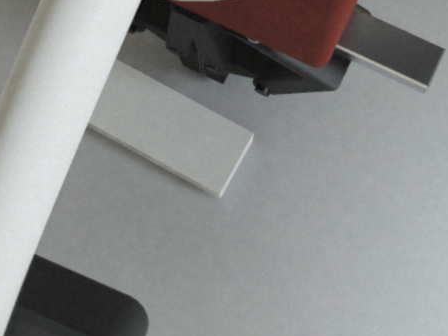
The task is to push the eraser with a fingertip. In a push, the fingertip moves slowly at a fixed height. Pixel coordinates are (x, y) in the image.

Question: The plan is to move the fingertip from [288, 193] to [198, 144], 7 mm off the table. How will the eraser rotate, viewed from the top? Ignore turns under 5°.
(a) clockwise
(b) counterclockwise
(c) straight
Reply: c
